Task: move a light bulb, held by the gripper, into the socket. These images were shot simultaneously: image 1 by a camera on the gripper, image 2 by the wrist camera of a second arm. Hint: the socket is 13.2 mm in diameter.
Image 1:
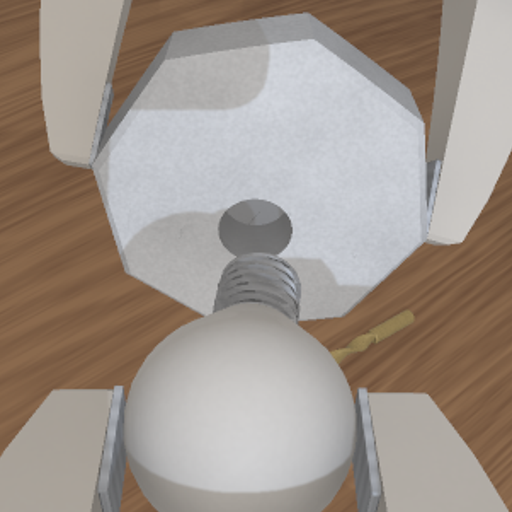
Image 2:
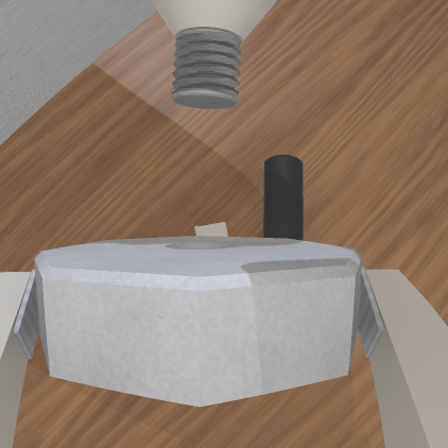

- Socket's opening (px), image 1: [255, 230]
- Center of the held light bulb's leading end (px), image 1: [260, 283]
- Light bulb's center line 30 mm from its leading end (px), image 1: [237, 442]
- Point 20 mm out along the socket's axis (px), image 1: [254, 301]
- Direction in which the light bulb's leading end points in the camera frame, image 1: [0.13, -0.71, 0.69]
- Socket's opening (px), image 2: [199, 245]
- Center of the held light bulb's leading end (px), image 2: [204, 102]
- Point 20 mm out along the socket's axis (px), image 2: [198, 141]
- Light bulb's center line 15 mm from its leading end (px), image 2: [209, 23]
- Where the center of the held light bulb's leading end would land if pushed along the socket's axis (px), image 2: [206, 250]
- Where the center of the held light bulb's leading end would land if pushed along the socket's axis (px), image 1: [260, 192]
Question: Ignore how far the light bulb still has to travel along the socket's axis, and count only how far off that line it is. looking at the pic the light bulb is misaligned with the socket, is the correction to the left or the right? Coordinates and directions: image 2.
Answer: to the left
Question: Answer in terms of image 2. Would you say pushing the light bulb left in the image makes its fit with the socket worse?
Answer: No
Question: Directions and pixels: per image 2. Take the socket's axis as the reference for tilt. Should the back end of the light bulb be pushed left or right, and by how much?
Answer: Left, 5°
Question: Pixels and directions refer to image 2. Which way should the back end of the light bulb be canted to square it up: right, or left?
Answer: It should be canted left.
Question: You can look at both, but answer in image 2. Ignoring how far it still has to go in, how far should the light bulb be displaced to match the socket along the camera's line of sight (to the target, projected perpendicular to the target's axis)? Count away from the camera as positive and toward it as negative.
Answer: +8.0 mm
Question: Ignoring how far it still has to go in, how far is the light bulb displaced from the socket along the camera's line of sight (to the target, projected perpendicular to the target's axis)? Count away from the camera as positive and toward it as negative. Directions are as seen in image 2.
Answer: -8.0 mm
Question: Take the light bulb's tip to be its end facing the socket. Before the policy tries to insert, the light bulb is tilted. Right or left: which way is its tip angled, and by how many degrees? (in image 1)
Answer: Right, 5 degrees
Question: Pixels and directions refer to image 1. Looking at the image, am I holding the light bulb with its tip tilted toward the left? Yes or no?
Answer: No
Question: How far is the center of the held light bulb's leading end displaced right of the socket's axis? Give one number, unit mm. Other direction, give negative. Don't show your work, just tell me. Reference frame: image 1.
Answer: +0.9
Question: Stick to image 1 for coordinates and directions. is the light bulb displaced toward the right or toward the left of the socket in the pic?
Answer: toward the right
